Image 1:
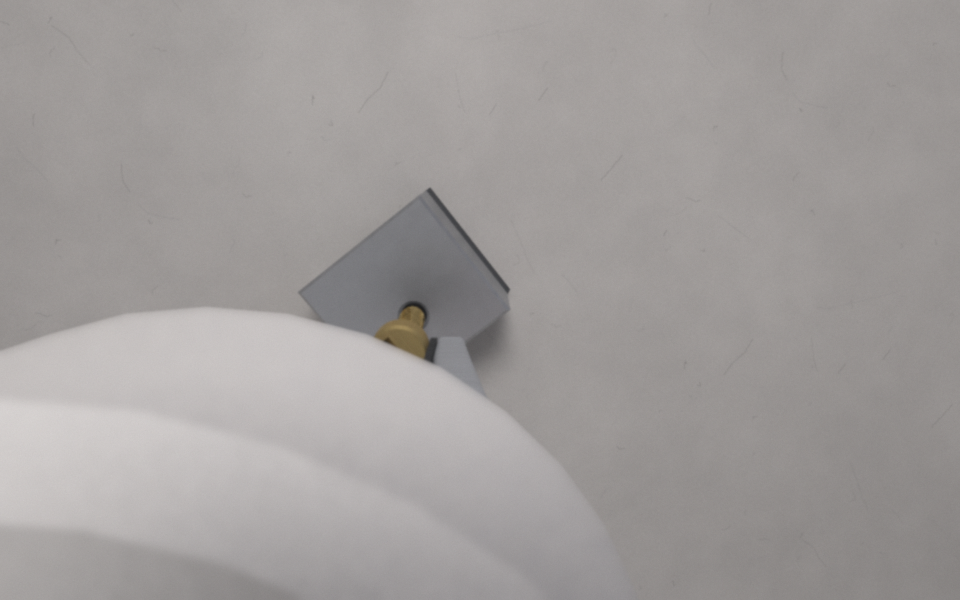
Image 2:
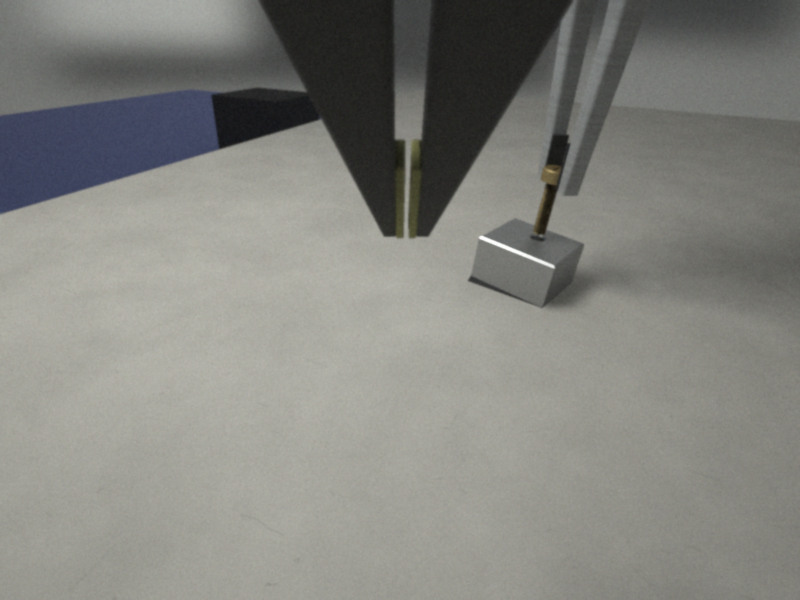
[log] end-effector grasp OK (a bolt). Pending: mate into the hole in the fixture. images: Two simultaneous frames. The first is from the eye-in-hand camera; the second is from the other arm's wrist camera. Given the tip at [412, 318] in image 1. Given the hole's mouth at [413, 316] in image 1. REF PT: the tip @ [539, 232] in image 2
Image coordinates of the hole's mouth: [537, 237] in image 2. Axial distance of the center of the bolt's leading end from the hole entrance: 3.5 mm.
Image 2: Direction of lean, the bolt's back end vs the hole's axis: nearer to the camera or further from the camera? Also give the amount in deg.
0°
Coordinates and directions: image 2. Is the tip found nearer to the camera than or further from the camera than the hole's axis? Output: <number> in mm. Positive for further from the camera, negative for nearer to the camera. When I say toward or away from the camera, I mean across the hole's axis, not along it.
0
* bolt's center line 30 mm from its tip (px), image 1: [402, 344]
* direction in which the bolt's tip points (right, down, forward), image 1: [-0.01, -0.20, 0.98]
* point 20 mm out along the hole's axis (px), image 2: [546, 207]
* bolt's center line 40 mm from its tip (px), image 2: [556, 169]
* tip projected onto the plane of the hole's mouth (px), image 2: [537, 237]
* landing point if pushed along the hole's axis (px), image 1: [413, 316]
